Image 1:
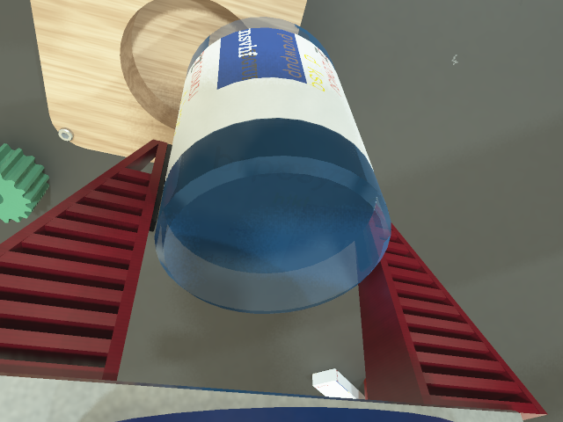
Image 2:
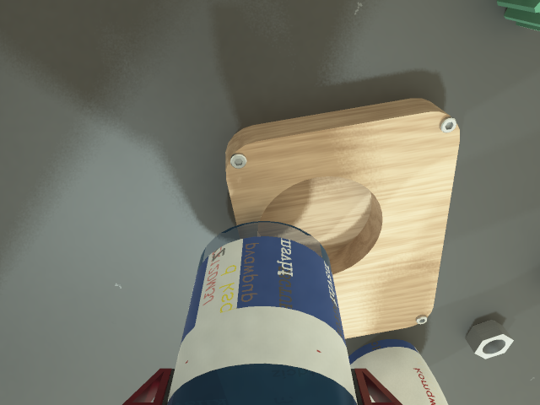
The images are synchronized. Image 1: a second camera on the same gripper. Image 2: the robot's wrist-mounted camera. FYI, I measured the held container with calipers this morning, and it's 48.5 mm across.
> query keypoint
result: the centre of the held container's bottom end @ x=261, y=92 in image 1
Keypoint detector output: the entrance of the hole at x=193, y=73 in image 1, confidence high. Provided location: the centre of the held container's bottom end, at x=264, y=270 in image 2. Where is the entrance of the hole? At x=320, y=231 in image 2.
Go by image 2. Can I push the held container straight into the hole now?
Not yet. Tilt the held container's back end 6 degrees right, pivoting on its leading end. Shift the held container 24.0 mm right and 2.6 mm towards the camera. Then push it straight in.
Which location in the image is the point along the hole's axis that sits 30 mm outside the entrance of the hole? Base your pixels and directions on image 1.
x=174, y=117
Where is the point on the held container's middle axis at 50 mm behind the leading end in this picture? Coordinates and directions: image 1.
x=270, y=197
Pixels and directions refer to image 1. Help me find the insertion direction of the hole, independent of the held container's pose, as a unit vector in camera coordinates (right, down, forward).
[0.02, -0.68, 0.73]
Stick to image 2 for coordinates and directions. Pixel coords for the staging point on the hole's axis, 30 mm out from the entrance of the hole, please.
x=340, y=288
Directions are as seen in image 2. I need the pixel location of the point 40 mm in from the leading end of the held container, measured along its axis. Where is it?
x=263, y=368
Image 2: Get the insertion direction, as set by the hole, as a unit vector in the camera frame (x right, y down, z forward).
[-0.11, -0.55, 0.83]
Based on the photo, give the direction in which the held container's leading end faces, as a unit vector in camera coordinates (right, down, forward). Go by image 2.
[0.00, -0.55, 0.83]
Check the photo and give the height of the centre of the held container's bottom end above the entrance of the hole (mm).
11.1 mm
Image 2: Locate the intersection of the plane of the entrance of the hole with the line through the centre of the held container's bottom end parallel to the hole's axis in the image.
x=262, y=250
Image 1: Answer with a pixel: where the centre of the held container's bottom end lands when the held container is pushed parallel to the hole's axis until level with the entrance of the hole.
x=263, y=77
